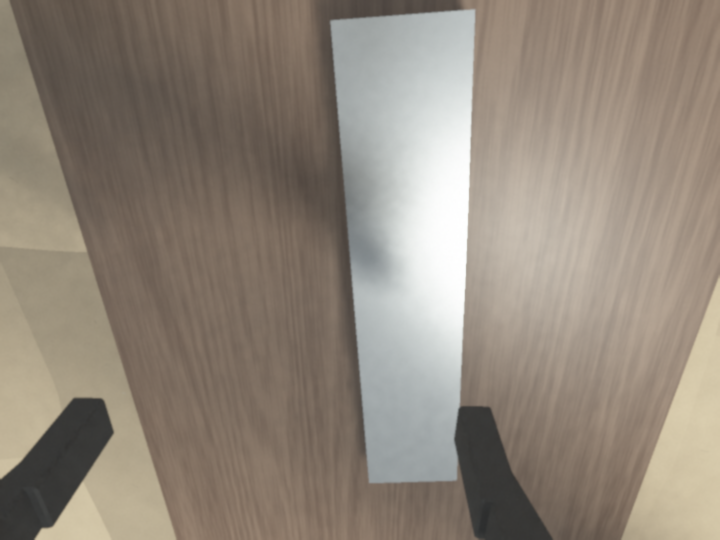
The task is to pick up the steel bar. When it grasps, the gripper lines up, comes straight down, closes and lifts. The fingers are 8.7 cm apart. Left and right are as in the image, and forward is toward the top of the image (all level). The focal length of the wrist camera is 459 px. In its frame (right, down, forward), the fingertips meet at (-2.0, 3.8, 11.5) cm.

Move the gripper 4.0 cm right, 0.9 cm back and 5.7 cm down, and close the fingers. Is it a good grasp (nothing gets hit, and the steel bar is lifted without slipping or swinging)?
Yes.
